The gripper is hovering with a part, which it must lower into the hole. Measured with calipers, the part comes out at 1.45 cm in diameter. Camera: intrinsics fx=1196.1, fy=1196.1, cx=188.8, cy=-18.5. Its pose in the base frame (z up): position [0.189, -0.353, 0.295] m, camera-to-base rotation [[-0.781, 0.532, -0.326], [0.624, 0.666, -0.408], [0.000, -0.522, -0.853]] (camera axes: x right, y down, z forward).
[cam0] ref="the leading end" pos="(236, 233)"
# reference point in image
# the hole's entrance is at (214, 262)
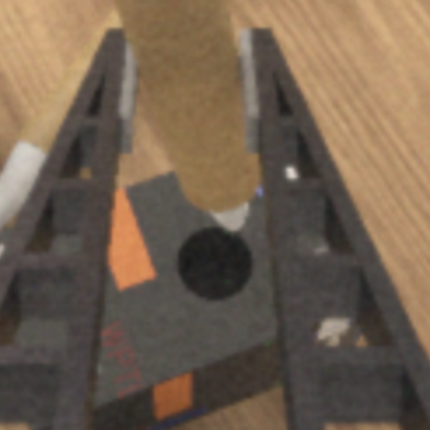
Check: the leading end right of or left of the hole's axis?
right

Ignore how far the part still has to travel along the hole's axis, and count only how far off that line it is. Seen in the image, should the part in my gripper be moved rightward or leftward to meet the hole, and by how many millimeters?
Leftward, 4 mm

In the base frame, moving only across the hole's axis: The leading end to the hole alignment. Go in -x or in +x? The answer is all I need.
+x

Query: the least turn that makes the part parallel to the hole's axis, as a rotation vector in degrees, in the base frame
[-4, -6, 0]

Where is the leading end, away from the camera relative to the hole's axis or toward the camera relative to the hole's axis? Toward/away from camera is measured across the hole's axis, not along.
away

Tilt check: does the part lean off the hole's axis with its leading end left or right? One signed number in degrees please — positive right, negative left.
7

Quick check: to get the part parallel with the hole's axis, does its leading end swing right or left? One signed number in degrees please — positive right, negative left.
-7

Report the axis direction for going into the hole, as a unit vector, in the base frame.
[0.00, 0.00, -1.00]

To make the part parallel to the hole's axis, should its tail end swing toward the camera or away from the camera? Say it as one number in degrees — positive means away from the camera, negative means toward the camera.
1
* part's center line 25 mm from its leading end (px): (224, 187)
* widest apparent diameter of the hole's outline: 76 px
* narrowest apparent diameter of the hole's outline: 74 px
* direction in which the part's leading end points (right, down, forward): [0.13, 0.51, 0.85]
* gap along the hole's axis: 2 mm
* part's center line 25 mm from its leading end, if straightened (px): (241, 186)
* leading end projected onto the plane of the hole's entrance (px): (236, 236)
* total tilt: 7°
